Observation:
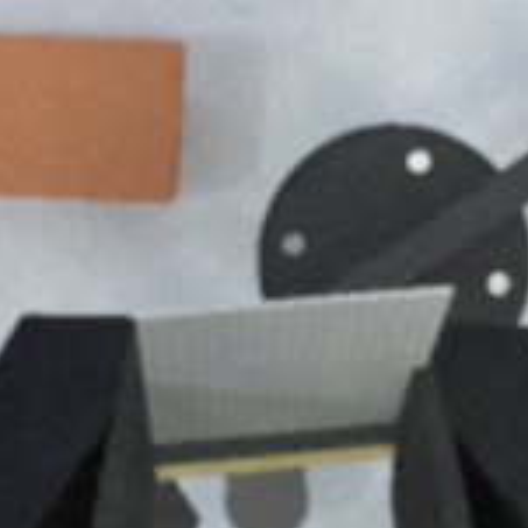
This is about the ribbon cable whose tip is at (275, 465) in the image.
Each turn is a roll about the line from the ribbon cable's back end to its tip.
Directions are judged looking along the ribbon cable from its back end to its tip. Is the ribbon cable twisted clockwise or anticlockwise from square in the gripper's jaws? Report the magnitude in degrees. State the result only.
Anticlockwise, 7.3°

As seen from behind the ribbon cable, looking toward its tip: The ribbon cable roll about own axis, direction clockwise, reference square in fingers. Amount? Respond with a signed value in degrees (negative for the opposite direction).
-7.3
